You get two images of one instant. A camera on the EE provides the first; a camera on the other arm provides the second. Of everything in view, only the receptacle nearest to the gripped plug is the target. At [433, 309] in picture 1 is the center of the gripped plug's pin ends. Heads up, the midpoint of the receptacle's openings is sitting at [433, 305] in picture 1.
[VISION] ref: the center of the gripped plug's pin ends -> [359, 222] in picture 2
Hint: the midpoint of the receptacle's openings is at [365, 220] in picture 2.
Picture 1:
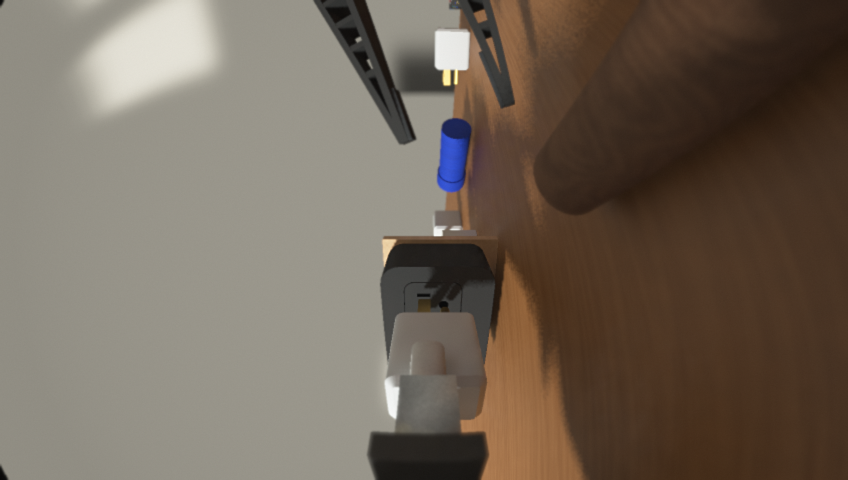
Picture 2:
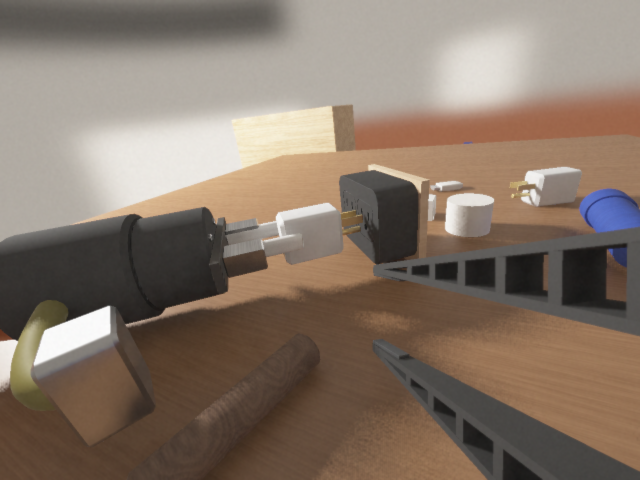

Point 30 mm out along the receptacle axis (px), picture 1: [433, 339]
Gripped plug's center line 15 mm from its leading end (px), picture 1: [434, 326]
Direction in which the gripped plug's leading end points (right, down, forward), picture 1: [0.00, -0.34, 0.94]
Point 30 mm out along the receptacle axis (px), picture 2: [330, 228]
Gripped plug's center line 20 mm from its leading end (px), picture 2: [336, 227]
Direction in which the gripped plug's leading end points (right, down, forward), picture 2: [0.95, -0.22, 0.21]
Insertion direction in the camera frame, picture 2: [0.95, -0.22, 0.20]
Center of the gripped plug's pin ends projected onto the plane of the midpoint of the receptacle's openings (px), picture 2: [365, 220]
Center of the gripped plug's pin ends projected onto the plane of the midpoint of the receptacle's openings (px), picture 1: [433, 305]
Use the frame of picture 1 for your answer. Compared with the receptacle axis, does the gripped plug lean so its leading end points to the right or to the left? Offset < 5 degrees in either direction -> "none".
none
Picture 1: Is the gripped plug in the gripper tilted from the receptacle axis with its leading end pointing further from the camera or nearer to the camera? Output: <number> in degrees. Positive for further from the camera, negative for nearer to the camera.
0
